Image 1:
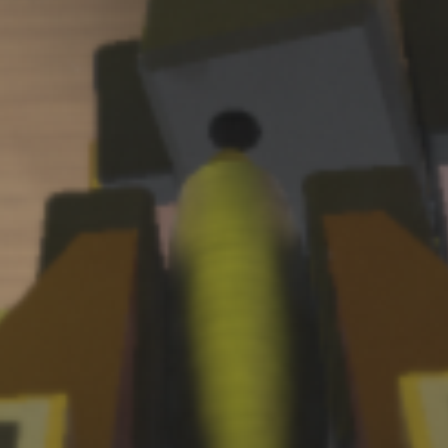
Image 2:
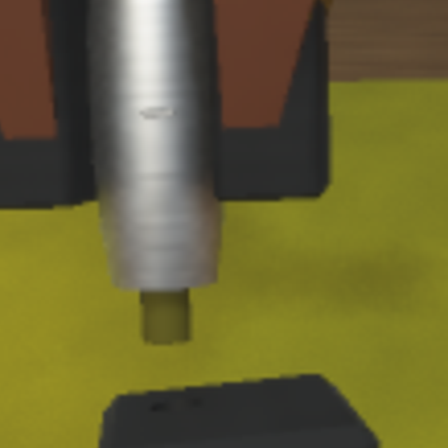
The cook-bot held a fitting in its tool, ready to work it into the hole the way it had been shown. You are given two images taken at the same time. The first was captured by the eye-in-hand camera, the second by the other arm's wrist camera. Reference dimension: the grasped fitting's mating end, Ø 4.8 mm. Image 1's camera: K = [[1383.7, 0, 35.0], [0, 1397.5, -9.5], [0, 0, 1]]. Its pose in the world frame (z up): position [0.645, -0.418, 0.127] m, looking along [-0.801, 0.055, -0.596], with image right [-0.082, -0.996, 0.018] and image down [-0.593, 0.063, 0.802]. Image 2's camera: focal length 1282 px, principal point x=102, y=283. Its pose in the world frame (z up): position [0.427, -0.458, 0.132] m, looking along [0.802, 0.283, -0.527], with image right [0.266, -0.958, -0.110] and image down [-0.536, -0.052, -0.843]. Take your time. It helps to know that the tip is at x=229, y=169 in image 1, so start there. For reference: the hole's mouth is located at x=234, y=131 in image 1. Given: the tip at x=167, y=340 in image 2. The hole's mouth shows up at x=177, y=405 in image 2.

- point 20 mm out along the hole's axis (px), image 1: x=228, y=260
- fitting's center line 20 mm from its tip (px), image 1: x=239, y=310
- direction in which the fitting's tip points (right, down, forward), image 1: [0.08, -0.48, 0.87]
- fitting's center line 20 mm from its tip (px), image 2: x=158, y=134
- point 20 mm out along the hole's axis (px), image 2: x=154, y=201
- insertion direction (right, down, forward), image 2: [0.11, 0.99, 0.10]
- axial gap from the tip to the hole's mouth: 6.4 mm
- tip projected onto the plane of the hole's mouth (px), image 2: x=174, y=405
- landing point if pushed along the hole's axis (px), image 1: x=231, y=131
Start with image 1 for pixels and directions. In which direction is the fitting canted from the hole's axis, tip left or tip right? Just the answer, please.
left
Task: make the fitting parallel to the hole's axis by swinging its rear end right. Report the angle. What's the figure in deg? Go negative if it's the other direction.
-3.9
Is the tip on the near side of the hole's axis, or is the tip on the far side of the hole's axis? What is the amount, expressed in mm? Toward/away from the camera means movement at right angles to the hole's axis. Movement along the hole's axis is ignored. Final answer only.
0.0 mm
